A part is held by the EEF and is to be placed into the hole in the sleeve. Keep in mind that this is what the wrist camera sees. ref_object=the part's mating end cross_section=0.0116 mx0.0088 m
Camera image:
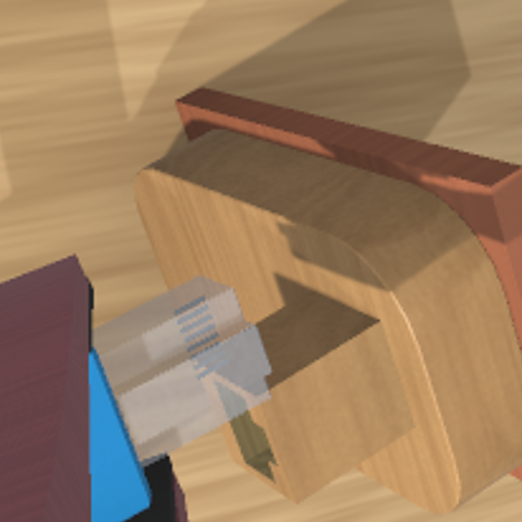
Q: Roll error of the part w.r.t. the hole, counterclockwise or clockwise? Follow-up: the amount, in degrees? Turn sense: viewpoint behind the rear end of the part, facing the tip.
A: Counterclockwise, 4°
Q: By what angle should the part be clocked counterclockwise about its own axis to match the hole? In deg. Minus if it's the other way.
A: -4
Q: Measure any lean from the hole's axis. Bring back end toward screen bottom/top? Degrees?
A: Toward screen bottom, 3°
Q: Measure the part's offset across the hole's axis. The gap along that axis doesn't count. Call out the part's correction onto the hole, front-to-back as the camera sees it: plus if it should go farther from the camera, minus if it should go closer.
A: +29.7 mm
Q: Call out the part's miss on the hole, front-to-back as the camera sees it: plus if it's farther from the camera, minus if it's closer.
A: -29.7 mm
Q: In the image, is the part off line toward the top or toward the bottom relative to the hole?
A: Toward the top
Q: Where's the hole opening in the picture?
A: (244, 431)
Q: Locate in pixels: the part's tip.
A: (237, 334)
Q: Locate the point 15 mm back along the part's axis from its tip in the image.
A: (100, 407)
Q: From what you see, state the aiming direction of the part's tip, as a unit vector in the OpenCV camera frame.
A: [0.85, -0.43, 0.30]
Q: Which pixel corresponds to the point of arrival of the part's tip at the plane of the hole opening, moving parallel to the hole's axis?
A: (282, 307)
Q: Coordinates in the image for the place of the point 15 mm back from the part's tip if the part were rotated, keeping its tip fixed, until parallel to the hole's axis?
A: (103, 414)
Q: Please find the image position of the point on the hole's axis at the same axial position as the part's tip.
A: (206, 455)
